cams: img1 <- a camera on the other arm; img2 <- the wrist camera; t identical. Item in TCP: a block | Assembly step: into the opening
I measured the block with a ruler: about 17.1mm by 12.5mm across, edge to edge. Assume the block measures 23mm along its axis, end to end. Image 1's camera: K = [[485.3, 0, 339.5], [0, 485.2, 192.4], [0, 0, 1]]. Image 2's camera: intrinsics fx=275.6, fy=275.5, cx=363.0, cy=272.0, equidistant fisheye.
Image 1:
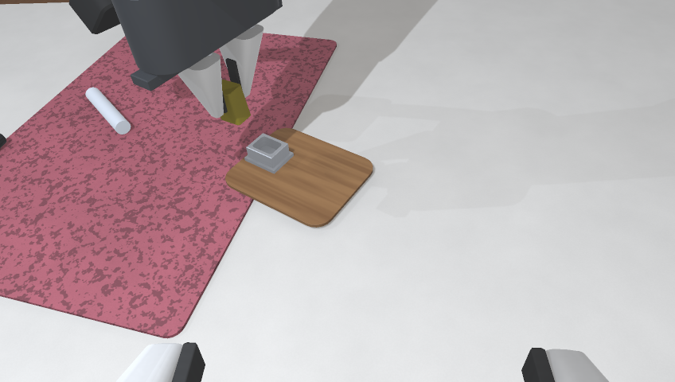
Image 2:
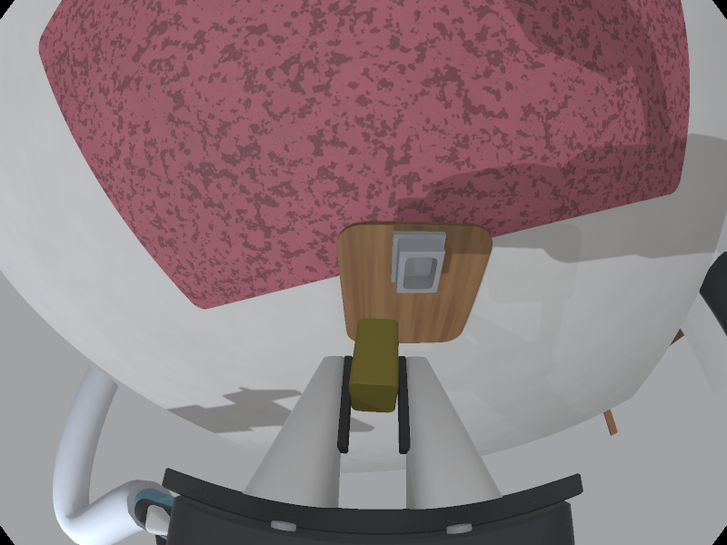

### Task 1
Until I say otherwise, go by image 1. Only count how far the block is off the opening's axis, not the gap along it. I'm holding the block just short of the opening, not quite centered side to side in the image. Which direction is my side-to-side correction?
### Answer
Rightward.

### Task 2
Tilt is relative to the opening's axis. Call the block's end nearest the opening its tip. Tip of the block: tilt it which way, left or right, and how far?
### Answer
6° to the left

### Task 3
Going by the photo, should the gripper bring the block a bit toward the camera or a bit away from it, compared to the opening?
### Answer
A bit away from the camera, 8.9 mm.

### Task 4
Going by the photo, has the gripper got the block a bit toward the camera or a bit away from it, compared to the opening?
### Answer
A bit toward the camera, 8.9 mm.

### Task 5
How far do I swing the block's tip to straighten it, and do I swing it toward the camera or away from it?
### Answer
2°, away from the camera

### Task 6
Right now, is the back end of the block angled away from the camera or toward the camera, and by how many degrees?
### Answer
Away from the camera, 2 degrees

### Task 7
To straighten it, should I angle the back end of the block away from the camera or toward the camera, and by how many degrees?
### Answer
Toward the camera, 2 degrees
